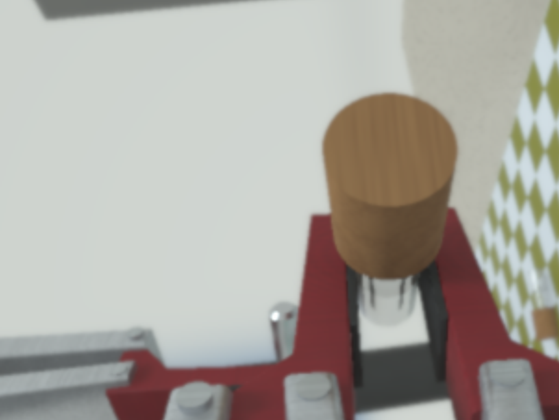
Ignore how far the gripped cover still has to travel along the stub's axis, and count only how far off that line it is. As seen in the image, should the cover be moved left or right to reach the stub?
Left
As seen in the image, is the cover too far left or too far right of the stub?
Too far right
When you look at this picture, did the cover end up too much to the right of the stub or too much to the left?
right
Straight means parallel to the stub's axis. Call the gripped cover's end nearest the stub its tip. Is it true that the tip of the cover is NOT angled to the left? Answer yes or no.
yes
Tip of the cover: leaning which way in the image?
Right
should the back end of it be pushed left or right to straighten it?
right
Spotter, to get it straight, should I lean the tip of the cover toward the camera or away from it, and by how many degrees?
Toward the camera, 31°
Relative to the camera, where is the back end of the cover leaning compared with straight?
Toward the camera
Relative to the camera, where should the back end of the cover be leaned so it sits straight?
Away from the camera
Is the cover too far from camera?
No
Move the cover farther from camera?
Yes
